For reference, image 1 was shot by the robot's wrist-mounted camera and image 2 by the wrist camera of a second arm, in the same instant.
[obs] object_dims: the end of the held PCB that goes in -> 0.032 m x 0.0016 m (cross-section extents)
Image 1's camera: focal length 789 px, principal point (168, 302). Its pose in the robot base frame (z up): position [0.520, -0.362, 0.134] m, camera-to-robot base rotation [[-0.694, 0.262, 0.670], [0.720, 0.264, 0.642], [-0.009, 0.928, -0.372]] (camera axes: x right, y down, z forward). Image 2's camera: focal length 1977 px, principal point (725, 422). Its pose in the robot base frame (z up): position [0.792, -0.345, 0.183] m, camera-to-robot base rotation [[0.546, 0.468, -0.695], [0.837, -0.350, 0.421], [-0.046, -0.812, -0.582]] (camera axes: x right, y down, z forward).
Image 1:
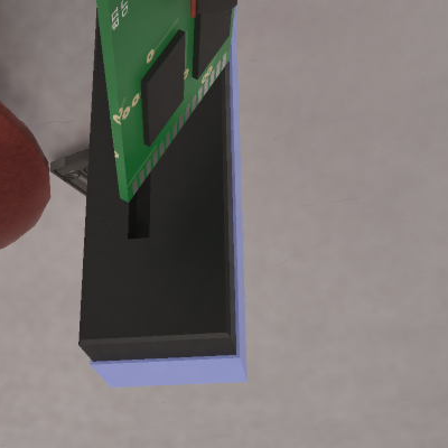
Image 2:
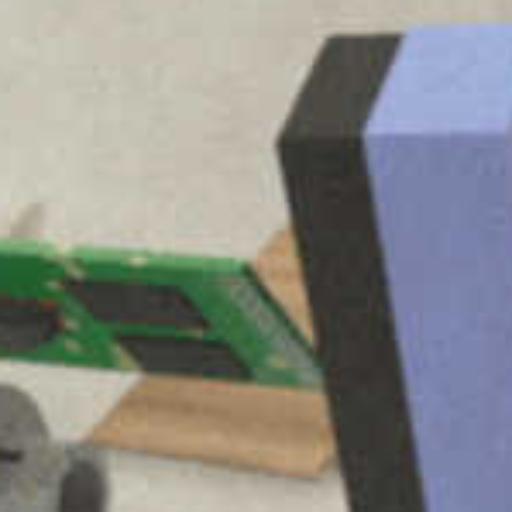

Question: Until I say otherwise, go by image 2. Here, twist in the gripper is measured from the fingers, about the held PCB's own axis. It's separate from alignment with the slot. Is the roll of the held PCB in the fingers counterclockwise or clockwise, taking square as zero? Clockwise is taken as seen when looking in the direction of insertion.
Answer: clockwise

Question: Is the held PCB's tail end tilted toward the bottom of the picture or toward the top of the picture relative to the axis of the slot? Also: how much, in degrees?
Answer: 6° up

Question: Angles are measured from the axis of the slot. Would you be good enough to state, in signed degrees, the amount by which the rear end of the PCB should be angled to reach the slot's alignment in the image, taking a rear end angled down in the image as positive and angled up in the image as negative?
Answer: +6°

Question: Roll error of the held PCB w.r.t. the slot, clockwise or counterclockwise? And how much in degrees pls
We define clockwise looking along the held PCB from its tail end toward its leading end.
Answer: 31° clockwise

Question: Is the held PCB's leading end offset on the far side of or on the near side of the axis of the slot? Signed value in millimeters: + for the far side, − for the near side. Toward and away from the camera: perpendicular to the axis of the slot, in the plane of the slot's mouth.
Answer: 5.8

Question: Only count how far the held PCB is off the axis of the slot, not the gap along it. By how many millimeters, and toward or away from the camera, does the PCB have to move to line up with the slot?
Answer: 5.8 mm toward the camera.

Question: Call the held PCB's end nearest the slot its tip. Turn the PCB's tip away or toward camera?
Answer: away

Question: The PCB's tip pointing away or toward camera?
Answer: toward
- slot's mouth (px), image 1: (140, 150)
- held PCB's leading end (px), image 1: (176, 127)
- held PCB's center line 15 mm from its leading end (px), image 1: (177, 68)
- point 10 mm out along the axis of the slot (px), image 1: (128, 117)
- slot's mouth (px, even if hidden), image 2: (346, 373)
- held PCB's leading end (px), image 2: (295, 330)
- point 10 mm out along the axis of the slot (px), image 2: (260, 374)
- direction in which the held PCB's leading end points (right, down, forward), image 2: [0.97, 0.09, -0.20]
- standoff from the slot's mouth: 7.4 mm
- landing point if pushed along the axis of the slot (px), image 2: (358, 329)
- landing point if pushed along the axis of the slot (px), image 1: (183, 151)
